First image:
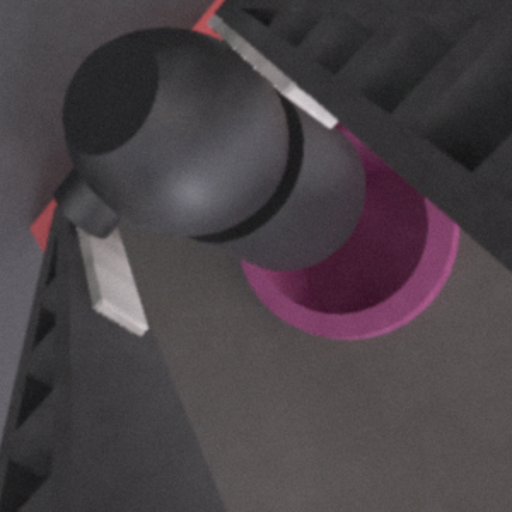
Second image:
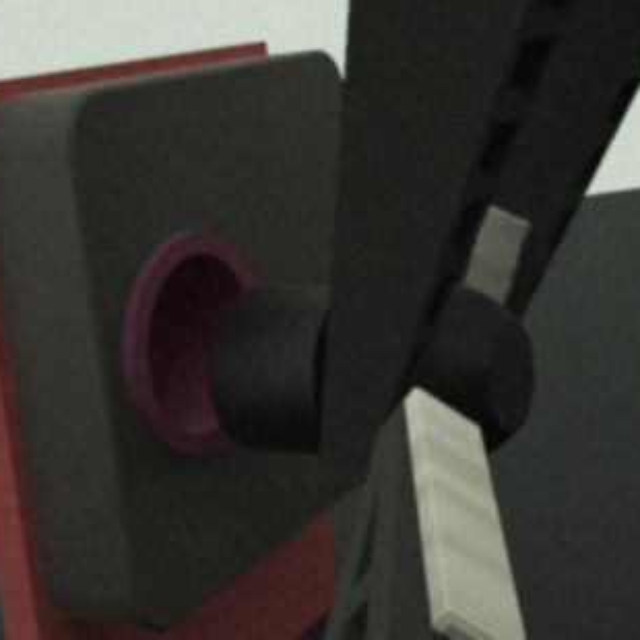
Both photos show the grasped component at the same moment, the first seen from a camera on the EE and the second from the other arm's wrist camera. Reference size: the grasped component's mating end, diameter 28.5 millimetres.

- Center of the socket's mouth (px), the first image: (333, 224)
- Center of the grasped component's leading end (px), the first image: (289, 193)
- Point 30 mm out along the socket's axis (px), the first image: (242, 175)
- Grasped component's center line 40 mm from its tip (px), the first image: (149, 118)
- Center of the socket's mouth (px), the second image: (203, 342)
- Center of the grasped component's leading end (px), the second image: (252, 367)
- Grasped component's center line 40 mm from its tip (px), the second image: (457, 373)
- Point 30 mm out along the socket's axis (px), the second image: (347, 345)
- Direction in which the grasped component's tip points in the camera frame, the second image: [-0.85, 0.06, 0.52]
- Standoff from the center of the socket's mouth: 9.9 mm
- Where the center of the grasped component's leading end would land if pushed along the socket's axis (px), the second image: (206, 366)
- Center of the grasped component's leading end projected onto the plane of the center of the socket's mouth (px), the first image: (316, 208)
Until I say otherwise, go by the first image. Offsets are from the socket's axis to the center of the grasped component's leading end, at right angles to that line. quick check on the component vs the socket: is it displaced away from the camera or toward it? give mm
away from the camera, 4.3 mm
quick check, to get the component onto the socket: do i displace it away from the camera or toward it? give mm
toward the camera, 4.3 mm
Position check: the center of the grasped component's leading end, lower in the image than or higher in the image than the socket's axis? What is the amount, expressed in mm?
Higher, 1.0 mm
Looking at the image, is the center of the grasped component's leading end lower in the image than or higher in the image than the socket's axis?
Higher
